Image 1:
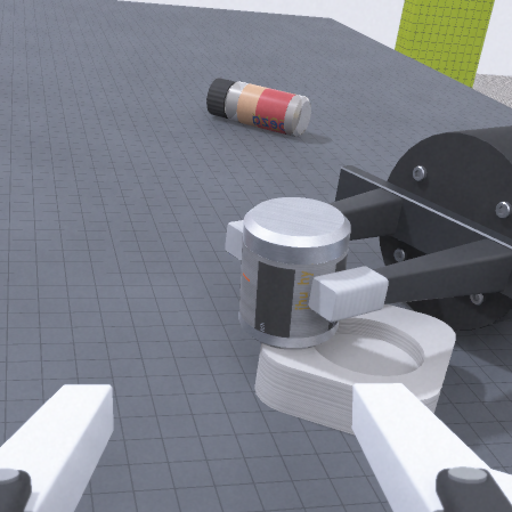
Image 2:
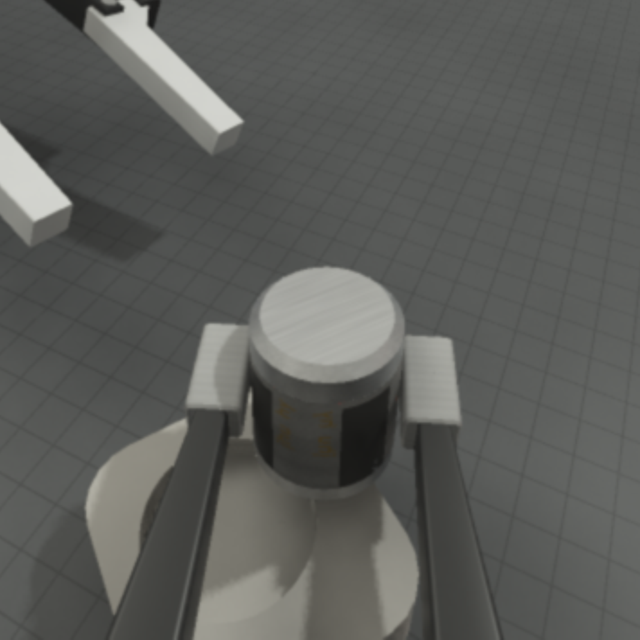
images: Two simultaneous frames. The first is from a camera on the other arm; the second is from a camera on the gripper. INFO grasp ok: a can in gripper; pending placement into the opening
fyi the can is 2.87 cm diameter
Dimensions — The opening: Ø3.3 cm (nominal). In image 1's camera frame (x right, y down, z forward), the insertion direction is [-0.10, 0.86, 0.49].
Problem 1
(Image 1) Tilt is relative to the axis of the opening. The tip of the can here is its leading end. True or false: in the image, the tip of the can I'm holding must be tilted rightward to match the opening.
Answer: False
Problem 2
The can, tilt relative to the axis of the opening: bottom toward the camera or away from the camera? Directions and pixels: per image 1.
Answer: Away
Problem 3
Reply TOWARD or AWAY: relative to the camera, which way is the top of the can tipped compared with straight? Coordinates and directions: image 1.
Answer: TOWARD
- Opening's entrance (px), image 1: [367, 345]
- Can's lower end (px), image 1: [287, 325]
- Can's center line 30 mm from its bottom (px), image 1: [296, 232]
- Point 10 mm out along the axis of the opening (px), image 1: [374, 314]
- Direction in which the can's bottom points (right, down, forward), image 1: [-0.03, 0.83, 0.55]
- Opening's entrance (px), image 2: [229, 520]
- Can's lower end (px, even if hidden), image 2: [323, 439]
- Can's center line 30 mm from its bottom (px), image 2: [326, 331]
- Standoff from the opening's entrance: 1.4 mm
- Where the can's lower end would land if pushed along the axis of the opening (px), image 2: [323, 443]
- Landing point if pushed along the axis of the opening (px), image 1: [287, 330]
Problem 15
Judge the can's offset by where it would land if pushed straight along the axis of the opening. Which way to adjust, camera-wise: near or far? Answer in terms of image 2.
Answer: Near.
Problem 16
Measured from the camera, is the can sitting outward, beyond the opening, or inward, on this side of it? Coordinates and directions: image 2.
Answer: Outward
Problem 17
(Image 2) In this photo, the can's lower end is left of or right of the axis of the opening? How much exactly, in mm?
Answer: Right, 18.7 mm
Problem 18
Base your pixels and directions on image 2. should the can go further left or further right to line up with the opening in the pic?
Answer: further left
